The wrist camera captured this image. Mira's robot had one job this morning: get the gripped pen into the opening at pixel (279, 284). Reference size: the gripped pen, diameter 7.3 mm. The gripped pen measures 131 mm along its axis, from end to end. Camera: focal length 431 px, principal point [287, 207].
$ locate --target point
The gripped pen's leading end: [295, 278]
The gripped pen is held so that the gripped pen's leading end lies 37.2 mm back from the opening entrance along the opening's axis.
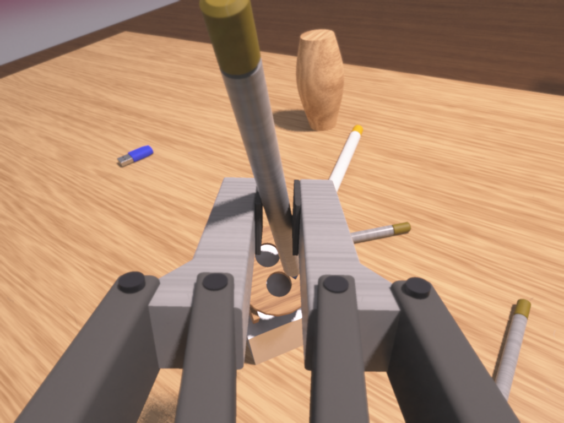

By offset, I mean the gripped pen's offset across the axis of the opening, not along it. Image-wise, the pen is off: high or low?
Low
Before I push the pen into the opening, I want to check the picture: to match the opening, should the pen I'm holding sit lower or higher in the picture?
higher
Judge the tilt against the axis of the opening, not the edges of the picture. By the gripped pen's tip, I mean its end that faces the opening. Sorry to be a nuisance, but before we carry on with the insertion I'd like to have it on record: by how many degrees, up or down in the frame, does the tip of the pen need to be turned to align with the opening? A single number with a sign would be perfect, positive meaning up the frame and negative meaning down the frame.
+6°
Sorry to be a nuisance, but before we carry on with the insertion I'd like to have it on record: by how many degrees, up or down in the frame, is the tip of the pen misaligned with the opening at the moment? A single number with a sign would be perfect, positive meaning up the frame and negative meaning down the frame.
-6°
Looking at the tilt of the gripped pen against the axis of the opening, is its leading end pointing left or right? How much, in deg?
12° right
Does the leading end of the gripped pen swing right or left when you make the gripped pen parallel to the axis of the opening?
left
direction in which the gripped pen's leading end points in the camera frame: [0.10, 0.46, 0.88]
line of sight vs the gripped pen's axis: 18°
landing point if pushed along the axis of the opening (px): [286, 294]
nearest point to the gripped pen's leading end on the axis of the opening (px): [286, 266]
